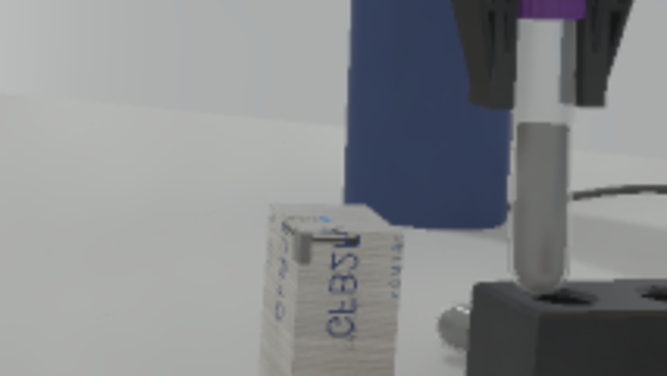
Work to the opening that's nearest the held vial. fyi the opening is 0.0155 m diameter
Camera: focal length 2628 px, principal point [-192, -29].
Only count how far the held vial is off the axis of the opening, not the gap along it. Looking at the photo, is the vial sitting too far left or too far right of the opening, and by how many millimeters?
Too far left, 5.8 mm

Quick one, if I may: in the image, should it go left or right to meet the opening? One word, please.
right

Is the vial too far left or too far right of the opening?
left

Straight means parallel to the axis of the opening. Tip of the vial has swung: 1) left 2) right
2
